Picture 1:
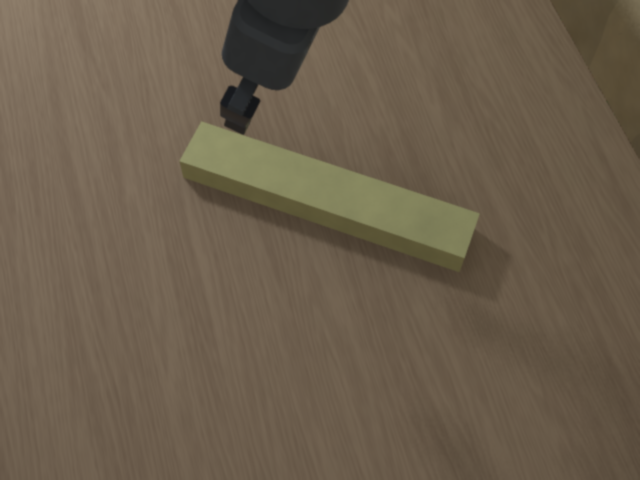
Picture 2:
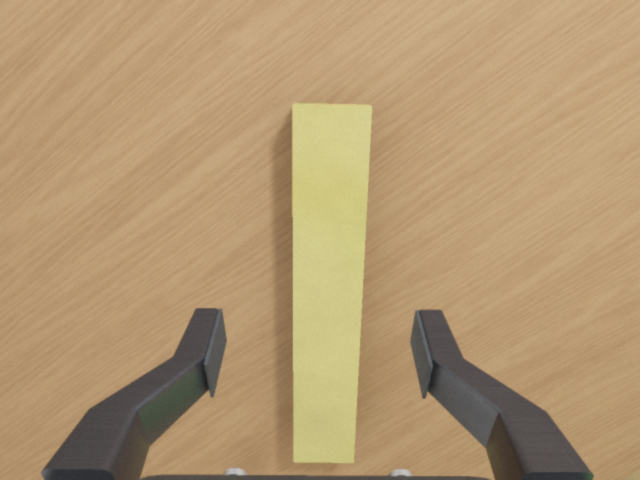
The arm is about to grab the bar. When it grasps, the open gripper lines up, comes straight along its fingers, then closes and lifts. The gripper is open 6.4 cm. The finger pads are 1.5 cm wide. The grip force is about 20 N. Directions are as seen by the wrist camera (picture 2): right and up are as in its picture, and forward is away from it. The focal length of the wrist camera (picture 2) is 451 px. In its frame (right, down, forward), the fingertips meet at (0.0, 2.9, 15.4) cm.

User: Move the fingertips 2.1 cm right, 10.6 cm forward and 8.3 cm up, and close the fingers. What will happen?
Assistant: A finger hits the bar on the way in.

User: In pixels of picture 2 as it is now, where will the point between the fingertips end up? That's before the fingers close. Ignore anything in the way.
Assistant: (355, 146)

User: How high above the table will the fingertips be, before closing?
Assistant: 0.9 cm
